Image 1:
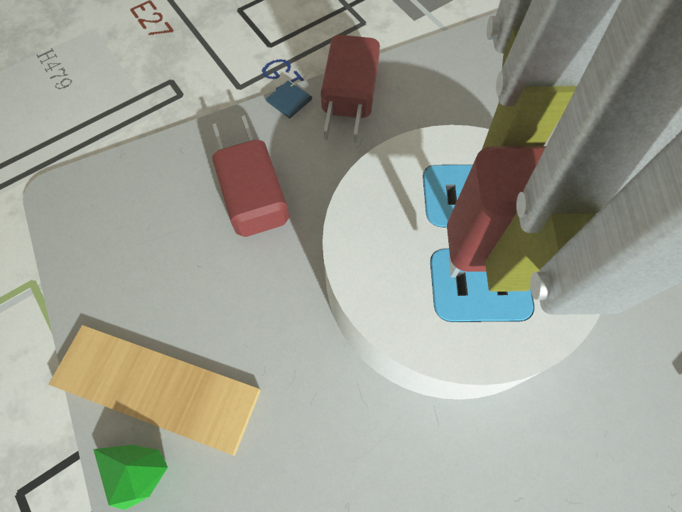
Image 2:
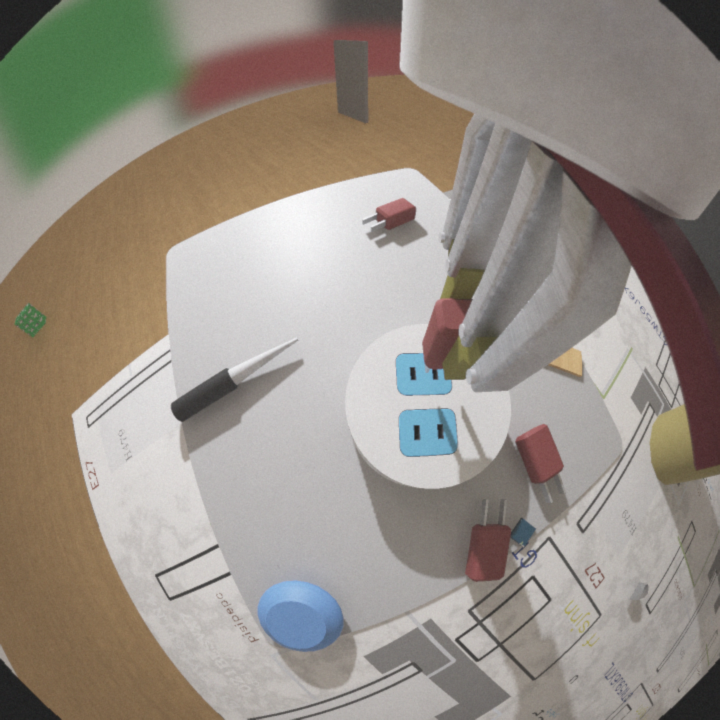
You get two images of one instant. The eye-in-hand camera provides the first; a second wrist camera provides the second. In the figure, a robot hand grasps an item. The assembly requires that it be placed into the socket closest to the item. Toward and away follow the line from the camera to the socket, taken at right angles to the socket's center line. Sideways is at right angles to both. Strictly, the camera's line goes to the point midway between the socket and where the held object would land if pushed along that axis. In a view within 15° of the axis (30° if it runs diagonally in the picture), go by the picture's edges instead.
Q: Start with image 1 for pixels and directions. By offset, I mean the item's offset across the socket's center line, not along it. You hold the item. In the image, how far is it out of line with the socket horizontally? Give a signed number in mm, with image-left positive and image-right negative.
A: +5 mm

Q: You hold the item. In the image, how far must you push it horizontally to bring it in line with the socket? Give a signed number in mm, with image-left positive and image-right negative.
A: -5 mm

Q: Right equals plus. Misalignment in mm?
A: -5 mm

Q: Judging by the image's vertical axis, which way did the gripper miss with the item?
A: Up

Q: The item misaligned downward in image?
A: No

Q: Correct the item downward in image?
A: Yes
